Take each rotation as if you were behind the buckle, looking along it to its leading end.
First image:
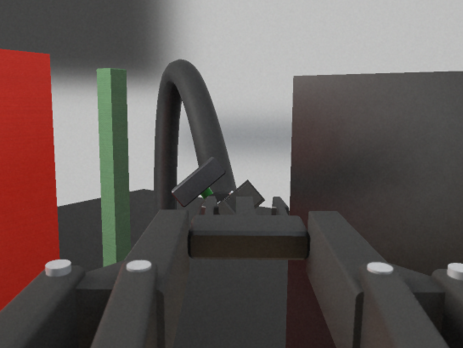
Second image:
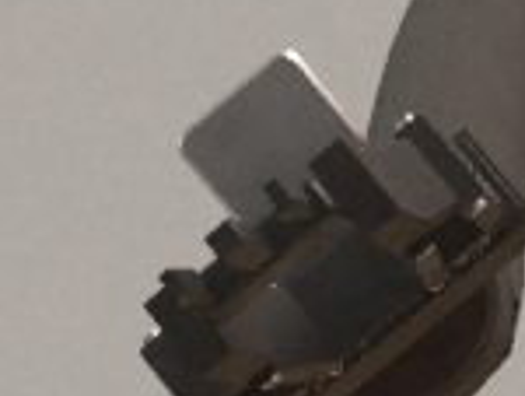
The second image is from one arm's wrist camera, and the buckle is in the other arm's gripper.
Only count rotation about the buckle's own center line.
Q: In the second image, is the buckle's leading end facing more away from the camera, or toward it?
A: toward
